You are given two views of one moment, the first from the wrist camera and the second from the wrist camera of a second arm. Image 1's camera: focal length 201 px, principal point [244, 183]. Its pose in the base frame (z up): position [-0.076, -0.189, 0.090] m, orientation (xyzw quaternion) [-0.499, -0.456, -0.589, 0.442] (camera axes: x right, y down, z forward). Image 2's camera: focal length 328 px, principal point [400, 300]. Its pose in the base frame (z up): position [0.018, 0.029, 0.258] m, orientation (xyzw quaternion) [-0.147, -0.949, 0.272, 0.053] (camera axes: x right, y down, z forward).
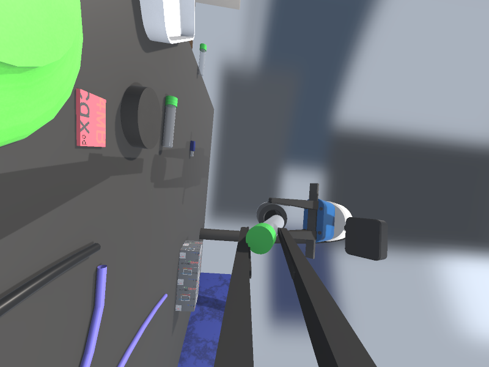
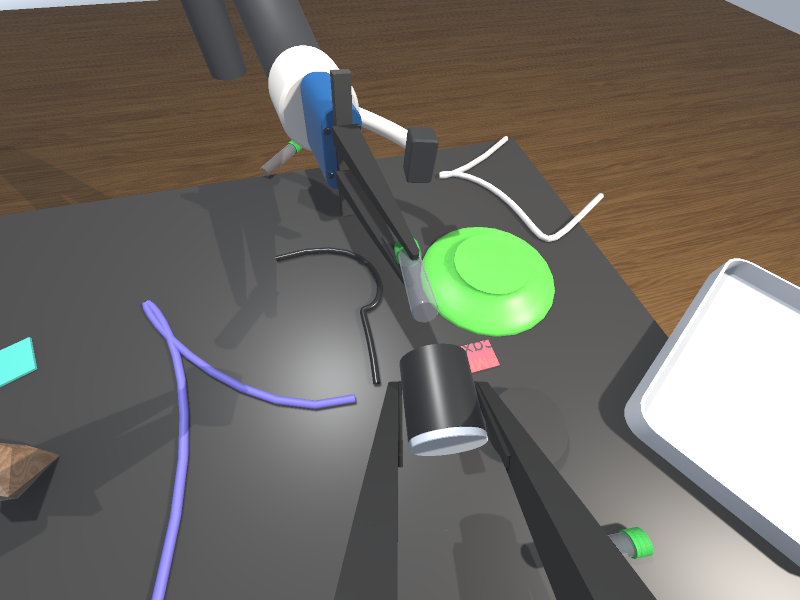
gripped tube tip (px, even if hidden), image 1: [276, 222]
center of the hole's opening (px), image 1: [272, 218]
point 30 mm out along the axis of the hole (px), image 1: [278, 224]
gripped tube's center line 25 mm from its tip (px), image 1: [271, 227]
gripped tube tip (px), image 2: [425, 312]
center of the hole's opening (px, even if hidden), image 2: [433, 360]
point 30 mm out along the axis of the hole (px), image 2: [422, 299]
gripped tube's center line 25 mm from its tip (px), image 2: [416, 282]
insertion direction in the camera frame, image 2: [0.10, 0.80, -0.59]
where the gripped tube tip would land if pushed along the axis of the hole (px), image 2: [434, 360]
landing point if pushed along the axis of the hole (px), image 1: [272, 218]
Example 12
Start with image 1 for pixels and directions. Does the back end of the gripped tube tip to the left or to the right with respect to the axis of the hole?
left
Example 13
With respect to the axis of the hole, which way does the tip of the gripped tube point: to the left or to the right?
right
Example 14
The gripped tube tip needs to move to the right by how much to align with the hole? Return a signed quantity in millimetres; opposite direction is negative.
0
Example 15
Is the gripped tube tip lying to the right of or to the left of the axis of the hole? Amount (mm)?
0 mm
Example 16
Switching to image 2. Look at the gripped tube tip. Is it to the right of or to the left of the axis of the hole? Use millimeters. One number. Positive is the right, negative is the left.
0
